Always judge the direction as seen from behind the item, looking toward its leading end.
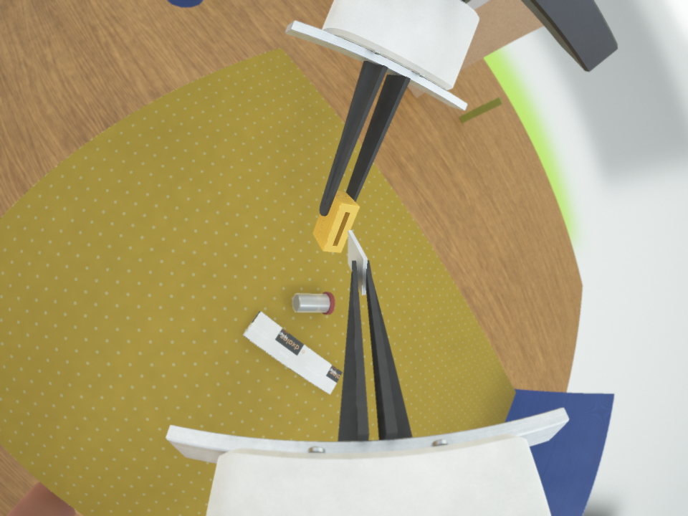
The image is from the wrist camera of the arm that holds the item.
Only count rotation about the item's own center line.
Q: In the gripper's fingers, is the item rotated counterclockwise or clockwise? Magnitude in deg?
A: Clockwise, 1°
